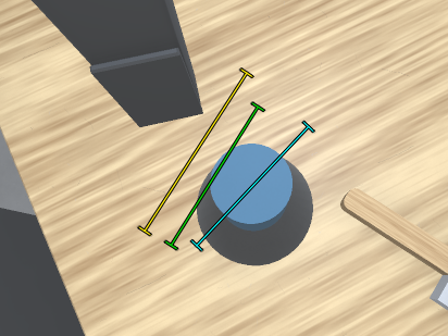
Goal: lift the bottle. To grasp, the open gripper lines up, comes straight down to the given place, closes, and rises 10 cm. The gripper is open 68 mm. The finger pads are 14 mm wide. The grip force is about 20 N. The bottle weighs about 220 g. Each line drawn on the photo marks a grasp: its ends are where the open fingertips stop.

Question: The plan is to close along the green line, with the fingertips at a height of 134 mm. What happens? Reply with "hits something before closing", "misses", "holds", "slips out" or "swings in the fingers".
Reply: slips out
